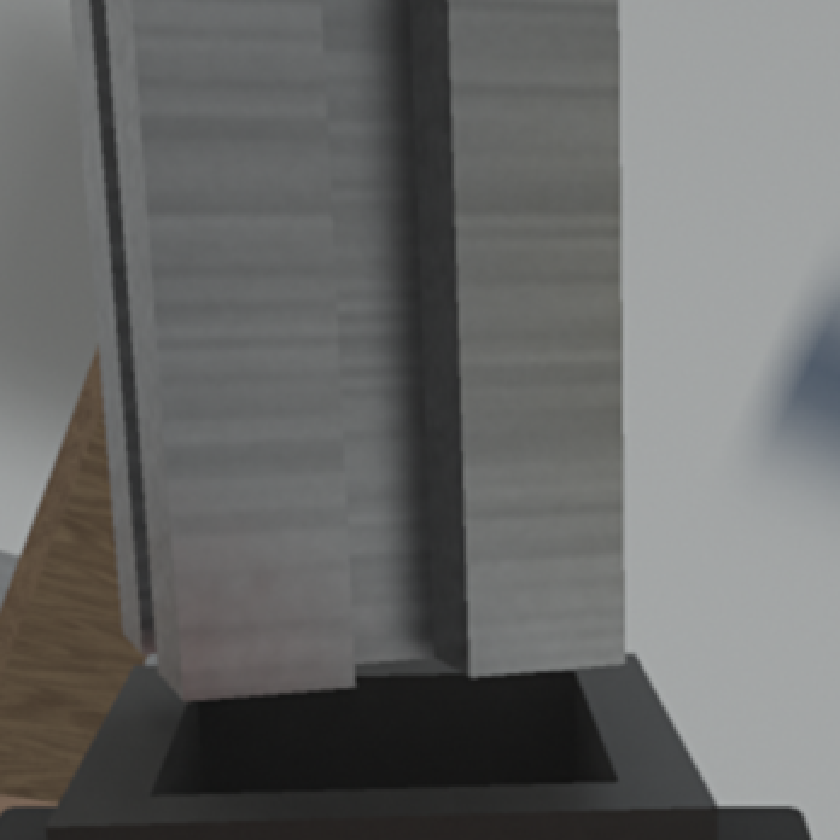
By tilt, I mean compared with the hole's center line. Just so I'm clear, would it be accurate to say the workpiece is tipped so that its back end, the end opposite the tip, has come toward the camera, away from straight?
No
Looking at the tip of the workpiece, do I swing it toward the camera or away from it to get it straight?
Away
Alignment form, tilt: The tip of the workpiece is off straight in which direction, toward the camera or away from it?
The tip is off straight by 4° toward the camera.
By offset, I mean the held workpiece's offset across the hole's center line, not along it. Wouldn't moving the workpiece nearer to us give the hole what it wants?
Yes
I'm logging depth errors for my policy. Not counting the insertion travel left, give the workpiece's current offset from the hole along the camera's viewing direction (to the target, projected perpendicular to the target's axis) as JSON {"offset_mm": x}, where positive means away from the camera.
{"offset_mm": 2.2}
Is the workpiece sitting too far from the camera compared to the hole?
Yes
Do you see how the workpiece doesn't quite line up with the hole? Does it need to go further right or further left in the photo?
It needs to go further right.
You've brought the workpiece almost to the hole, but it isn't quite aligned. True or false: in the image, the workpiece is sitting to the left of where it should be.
True
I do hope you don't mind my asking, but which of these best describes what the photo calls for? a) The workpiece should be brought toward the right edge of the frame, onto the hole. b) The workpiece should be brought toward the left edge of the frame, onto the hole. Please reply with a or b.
a
